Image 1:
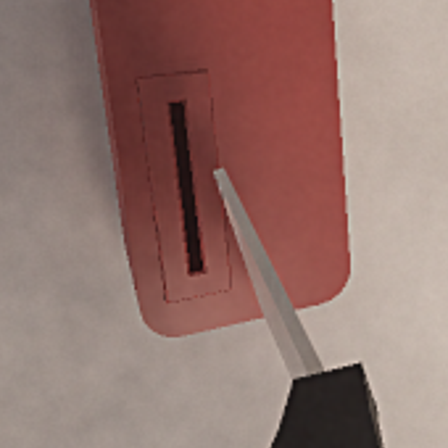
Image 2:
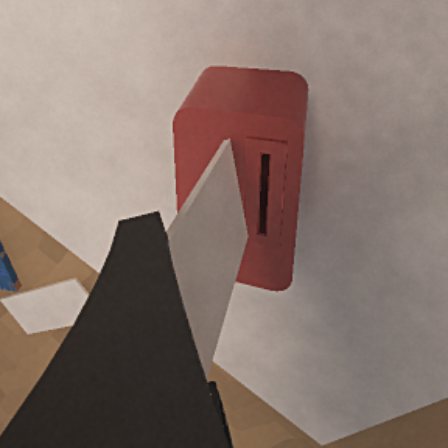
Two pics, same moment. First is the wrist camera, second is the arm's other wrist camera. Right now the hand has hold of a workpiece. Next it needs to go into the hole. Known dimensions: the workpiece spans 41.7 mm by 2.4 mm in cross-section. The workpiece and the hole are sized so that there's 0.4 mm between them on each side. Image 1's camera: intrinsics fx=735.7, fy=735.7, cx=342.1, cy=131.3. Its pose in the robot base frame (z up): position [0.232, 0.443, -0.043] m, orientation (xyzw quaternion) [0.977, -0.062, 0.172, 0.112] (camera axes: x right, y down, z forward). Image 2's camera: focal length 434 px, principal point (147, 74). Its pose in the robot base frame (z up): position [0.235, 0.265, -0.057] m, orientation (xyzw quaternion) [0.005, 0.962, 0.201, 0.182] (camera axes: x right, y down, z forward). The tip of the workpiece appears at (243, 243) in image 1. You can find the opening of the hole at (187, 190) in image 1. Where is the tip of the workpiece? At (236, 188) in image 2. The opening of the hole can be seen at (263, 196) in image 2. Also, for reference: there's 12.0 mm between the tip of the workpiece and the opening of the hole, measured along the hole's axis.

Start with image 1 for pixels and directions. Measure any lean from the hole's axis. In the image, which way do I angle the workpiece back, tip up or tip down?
Tip down
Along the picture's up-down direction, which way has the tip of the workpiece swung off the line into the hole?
Upward
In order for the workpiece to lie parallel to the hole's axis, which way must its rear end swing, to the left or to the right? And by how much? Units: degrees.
left, 1 deg
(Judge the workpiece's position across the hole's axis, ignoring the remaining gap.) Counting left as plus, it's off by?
-10.6 mm
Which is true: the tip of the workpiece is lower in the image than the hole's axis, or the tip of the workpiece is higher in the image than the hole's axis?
lower
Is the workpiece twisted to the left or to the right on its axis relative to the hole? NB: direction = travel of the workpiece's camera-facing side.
left
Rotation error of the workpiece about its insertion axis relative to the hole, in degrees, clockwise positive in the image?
-13
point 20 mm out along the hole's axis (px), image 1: (201, 215)
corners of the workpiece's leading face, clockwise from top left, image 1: (212, 171), (223, 167), (270, 306), (261, 310)
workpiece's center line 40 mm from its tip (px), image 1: (296, 357)
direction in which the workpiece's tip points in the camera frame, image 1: [-0.36, -0.41, 0.84]
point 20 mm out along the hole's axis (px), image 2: (257, 228)
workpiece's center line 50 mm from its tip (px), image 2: (207, 257)
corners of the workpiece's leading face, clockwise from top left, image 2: (224, 139), (230, 139), (248, 236), (242, 236)
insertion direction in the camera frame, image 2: [0.35, -0.39, 0.85]
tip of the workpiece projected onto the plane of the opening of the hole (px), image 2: (241, 171)
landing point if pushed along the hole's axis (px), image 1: (232, 226)
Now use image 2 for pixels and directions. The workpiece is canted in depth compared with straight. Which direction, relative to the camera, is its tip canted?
Away from the camera
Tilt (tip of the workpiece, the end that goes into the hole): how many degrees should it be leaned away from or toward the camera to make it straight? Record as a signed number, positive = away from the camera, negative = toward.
-13°
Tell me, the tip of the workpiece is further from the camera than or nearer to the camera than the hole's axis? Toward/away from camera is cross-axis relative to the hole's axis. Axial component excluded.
nearer
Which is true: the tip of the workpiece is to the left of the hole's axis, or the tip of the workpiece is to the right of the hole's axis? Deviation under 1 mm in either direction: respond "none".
left
